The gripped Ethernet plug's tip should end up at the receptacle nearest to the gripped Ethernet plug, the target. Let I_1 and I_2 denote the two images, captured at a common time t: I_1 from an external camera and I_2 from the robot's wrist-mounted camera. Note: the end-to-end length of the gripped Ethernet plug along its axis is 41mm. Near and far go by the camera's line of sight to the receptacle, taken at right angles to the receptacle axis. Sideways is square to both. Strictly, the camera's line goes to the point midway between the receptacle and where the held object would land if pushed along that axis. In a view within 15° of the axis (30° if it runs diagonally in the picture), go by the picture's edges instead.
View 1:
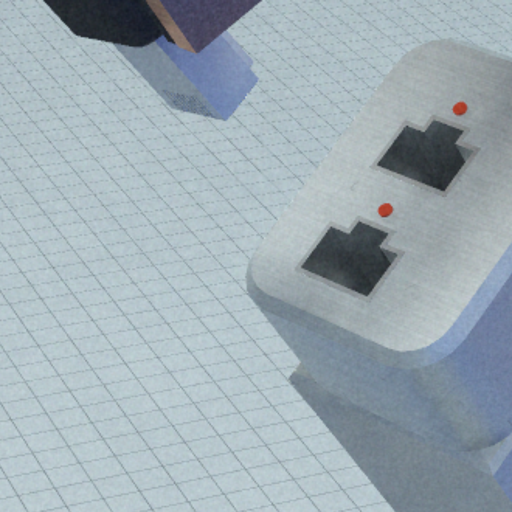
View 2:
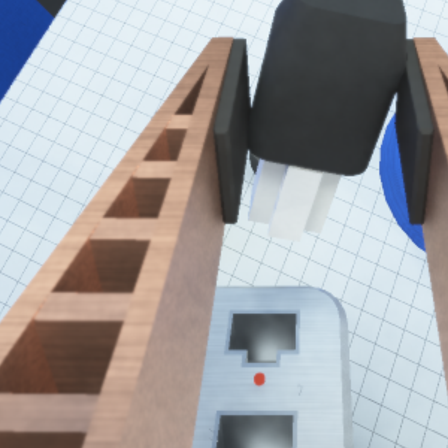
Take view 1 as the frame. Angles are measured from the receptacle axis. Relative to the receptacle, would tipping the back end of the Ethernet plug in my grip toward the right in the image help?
Yes
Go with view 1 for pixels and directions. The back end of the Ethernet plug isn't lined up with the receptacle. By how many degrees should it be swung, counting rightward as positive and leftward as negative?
+6°
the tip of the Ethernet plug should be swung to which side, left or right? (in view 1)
left
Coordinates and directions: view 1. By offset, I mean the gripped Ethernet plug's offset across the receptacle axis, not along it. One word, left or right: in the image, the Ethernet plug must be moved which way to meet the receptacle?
right
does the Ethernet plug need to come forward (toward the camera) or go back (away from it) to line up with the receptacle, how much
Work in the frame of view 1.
forward, 4.8 mm
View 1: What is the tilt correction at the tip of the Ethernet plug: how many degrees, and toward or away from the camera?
13° away from the camera
